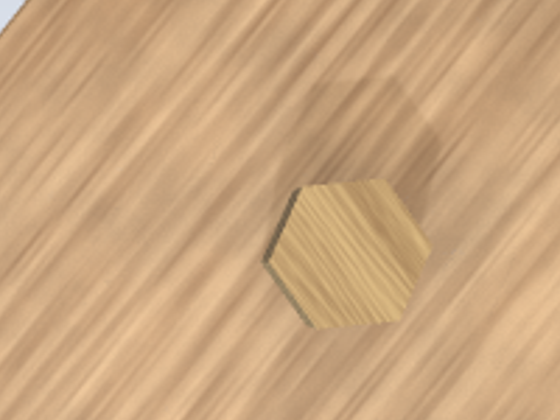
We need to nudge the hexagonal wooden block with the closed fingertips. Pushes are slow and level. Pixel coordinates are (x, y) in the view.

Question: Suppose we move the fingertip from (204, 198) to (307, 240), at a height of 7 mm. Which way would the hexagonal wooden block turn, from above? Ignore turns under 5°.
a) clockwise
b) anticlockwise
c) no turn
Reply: c
